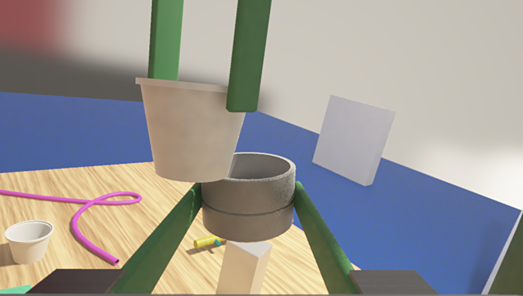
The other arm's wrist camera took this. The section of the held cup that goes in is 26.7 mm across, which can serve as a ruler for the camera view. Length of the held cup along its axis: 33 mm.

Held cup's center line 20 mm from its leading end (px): (195,119)
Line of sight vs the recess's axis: 72.3°
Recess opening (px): (248,164)

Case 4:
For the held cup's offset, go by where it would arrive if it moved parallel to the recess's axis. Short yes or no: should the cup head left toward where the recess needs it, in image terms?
No

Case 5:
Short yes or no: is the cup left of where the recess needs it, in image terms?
Yes

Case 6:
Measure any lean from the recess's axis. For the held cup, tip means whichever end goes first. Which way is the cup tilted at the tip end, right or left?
Left
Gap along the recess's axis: 5 mm
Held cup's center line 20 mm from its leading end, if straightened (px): (190,119)
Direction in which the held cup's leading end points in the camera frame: [-0.10, 0.98, 0.17]

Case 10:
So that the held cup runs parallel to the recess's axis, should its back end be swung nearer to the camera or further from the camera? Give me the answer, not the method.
Nearer

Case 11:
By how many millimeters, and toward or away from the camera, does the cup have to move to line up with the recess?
23 mm away from the camera.

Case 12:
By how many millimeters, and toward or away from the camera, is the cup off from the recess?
23 mm toward the camera.
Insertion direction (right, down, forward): [-0.02, 0.97, 0.24]
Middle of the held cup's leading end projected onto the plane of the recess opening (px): (193,184)
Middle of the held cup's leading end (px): (192,171)
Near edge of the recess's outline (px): (252,179)
